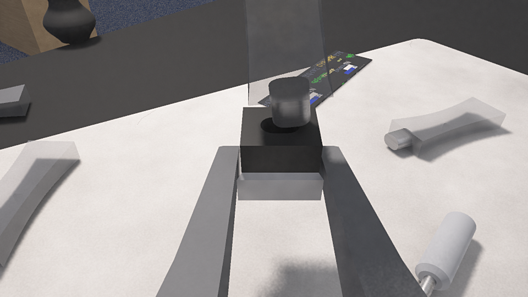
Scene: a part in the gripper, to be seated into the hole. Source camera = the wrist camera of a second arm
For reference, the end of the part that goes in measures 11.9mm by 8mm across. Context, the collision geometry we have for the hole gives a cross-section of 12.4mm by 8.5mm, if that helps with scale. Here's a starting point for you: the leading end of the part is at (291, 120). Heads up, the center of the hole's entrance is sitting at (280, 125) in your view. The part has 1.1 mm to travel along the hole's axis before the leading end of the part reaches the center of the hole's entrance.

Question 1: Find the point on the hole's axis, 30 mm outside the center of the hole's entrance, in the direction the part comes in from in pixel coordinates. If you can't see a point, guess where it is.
(283, 31)
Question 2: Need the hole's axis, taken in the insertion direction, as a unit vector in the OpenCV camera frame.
[0.00, 0.76, 0.65]
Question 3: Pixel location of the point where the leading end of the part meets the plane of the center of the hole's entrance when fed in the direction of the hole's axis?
(291, 123)
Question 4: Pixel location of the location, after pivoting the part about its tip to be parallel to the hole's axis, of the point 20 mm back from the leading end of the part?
(295, 61)
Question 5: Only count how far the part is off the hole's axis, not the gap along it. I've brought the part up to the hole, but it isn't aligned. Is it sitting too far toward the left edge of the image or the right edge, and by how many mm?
The right edge, 3.5 mm
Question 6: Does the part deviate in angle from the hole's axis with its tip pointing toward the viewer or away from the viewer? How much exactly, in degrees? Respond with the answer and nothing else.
Toward, 2°
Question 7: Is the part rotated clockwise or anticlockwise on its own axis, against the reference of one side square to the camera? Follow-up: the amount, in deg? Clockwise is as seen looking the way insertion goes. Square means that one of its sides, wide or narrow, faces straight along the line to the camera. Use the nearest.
Anticlockwise, 1°
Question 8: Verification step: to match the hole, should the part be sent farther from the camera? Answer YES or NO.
NO
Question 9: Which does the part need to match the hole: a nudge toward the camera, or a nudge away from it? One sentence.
It needs a nudge toward the camera.
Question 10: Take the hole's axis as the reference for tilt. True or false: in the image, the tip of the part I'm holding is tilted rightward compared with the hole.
True
